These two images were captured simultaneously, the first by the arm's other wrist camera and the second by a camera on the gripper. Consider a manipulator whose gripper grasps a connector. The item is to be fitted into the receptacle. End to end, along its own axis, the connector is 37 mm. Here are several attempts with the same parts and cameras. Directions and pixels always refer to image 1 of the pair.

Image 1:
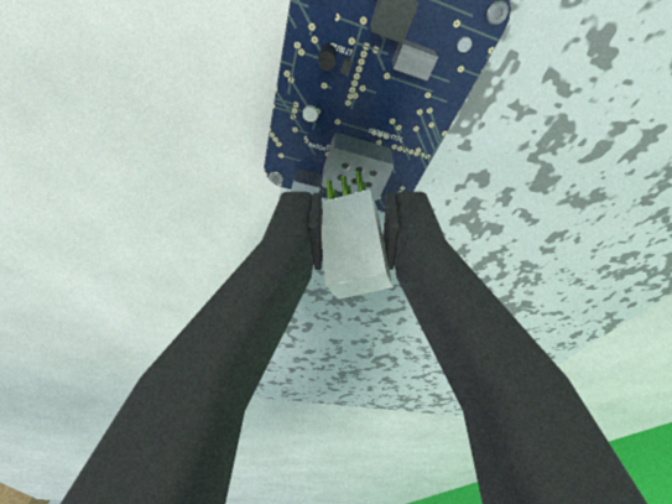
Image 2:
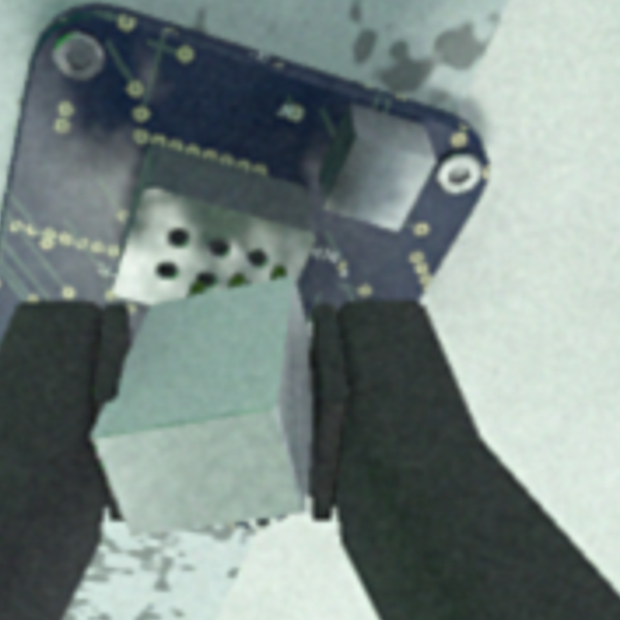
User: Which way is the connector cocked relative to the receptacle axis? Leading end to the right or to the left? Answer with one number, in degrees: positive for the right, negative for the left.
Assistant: -7
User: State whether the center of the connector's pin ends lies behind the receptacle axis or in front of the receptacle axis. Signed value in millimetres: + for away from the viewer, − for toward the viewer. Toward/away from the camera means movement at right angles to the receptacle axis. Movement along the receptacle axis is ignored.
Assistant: -1.1
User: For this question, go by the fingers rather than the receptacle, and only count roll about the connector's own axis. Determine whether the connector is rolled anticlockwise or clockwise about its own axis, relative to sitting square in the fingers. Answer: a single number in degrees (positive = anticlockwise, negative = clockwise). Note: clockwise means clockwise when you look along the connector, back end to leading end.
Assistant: 15
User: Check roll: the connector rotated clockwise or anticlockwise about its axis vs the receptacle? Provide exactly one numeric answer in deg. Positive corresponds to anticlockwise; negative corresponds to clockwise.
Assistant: 34
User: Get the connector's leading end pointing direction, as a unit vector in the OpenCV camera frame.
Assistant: [-0.12, -0.82, 0.55]

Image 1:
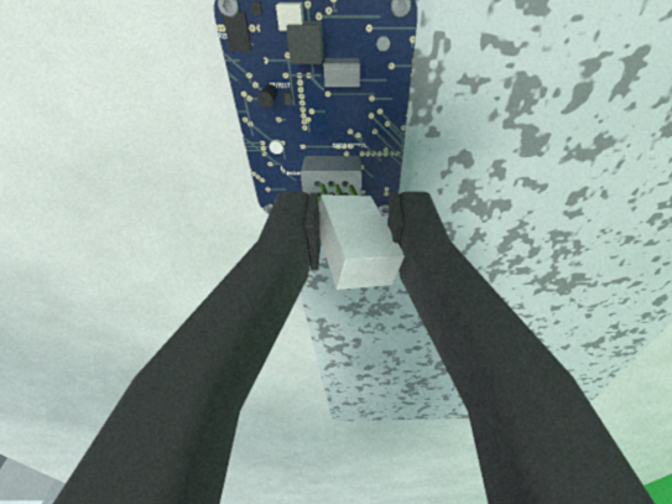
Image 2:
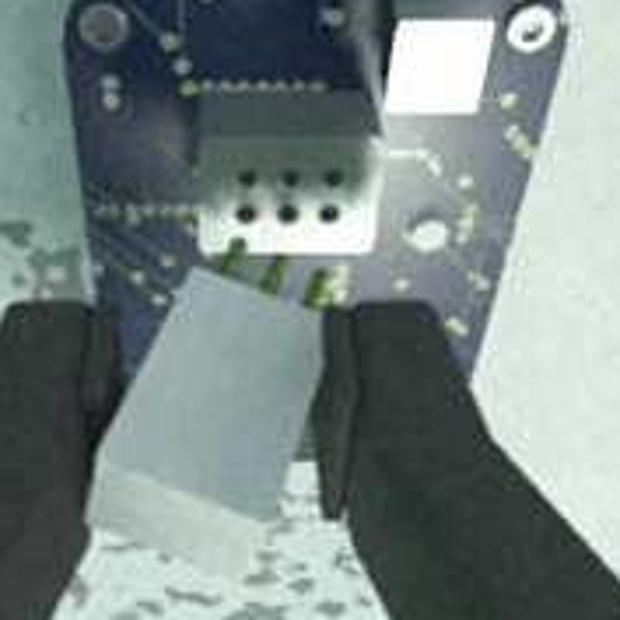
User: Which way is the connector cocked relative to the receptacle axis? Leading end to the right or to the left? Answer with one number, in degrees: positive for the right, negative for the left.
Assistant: -17
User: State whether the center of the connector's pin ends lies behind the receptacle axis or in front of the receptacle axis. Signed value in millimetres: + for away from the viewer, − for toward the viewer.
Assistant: -4.9
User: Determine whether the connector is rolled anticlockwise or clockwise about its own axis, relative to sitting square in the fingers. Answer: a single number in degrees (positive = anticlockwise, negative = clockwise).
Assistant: -13
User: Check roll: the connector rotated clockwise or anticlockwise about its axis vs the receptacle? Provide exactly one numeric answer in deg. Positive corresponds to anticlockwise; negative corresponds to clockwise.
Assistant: -13
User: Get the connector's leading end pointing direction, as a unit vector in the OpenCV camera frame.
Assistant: [-0.29, -0.62, 0.73]
